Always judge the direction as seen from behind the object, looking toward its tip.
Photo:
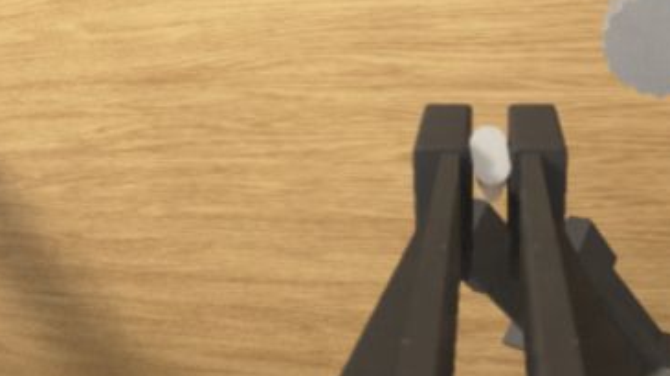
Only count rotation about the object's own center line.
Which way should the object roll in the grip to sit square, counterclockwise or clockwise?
clockwise

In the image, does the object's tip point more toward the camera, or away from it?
away
